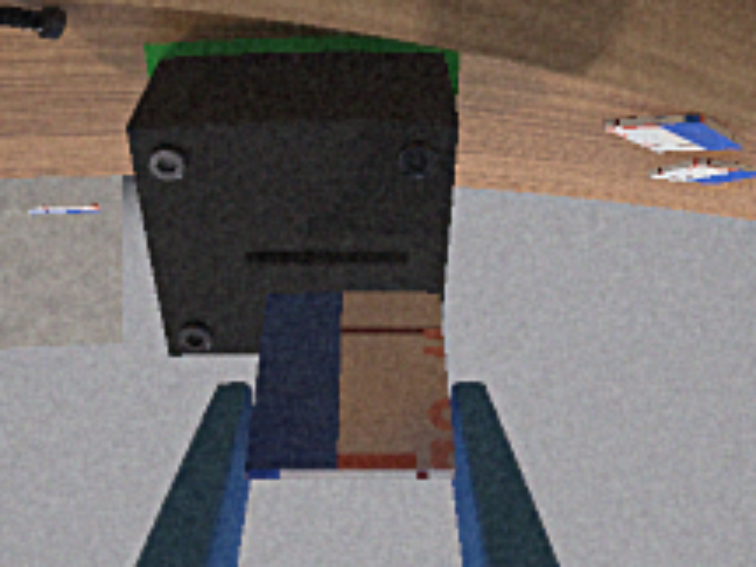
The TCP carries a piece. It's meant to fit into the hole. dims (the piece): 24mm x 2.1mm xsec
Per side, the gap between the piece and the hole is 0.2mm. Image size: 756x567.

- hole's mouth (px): [326, 257]
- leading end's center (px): [353, 297]
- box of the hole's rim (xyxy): [245, 251, 408, 264]
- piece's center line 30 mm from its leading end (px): [350, 462]
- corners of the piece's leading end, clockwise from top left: [267, 292], [439, 292], [438, 303], [268, 304]
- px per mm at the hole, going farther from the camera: 5.3
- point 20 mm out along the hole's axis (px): [321, 346]
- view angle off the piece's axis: 39 degrees
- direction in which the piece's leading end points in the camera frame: [0.00, -0.76, 0.64]
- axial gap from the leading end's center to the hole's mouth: 10.6 mm
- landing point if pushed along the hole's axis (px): [353, 253]
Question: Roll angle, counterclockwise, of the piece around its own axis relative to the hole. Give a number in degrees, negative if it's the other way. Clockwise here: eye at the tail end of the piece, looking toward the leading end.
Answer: 0
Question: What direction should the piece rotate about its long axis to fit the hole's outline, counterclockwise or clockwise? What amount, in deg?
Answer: 0 degrees
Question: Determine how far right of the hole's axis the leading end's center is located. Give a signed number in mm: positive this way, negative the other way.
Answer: 4.0
